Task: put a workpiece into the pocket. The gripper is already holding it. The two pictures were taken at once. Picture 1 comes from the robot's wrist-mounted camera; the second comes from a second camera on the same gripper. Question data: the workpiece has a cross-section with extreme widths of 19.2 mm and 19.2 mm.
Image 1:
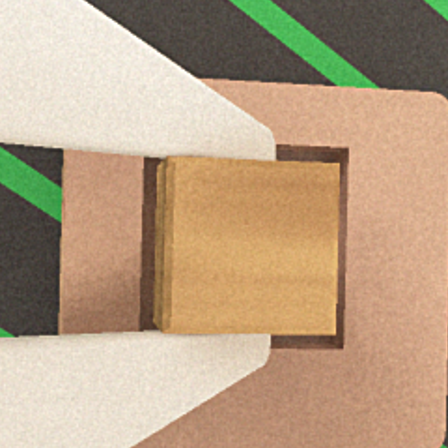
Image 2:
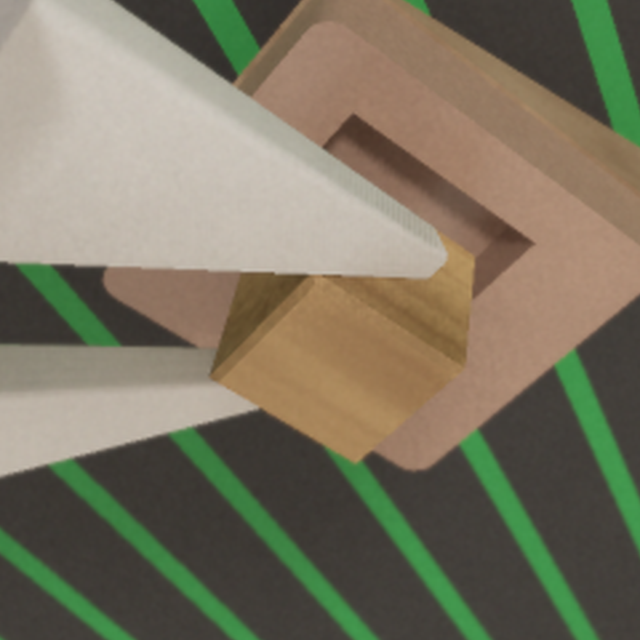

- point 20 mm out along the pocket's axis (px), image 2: (356, 362)
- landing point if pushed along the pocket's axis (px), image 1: (229, 246)
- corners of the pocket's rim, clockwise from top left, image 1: (144, 137), (349, 147), (343, 349), (138, 348)

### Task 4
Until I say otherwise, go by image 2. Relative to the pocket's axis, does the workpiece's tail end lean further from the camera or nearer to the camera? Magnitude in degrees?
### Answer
0°
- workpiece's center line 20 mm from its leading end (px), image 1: (252, 246)
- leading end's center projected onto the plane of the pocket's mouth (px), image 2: (362, 241)
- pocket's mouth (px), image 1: (245, 245)
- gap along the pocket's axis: 3 mm
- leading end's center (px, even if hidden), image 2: (359, 256)

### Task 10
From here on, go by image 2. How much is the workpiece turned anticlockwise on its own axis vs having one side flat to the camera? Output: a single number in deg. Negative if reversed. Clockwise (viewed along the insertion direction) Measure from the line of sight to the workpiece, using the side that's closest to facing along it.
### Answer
-28
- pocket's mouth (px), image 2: (377, 250)
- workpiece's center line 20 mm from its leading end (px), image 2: (336, 372)
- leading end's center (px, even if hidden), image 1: (232, 246)

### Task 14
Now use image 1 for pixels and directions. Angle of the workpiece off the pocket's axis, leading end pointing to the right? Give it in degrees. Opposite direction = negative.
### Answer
0
